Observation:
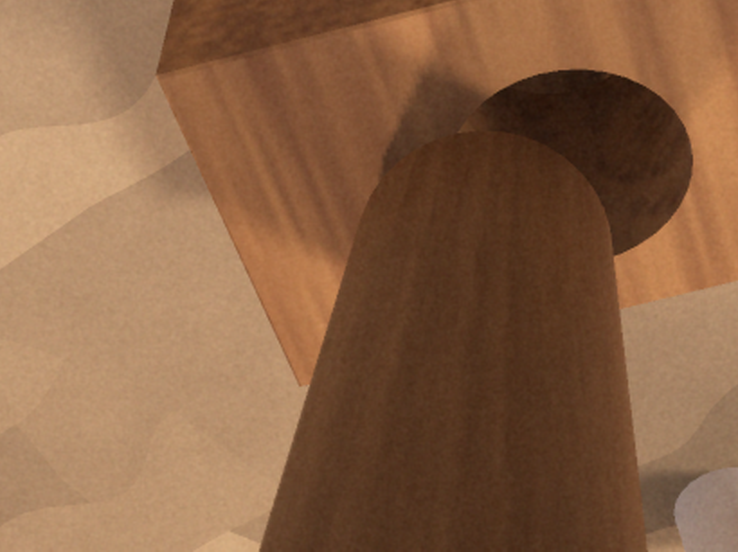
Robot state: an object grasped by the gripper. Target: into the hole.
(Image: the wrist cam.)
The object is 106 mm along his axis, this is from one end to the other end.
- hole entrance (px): [570, 170]
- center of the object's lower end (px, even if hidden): [484, 247]
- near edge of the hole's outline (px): [564, 69]
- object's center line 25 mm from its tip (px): [475, 350]
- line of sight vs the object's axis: 20.6 degrees
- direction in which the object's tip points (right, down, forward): [-0.03, -0.16, 0.99]
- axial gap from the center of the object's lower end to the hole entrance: 8.6 mm
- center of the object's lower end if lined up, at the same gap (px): [576, 223]
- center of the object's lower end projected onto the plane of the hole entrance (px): [482, 193]
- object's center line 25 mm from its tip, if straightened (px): [493, 434]
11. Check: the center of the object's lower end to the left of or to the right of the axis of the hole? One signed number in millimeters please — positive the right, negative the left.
-9.5
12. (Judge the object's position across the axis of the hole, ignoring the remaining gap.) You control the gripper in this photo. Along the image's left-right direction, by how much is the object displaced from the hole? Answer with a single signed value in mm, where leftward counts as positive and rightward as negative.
+9.5 mm
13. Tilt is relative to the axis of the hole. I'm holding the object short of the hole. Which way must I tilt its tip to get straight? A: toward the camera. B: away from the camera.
A
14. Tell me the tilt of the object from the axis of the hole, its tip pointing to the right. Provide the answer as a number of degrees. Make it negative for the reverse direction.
+1.9
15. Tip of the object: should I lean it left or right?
Left.
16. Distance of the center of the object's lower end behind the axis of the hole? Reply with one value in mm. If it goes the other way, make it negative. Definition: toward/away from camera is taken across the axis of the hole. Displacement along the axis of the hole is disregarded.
+2.0
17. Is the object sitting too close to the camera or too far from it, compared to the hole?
Too far
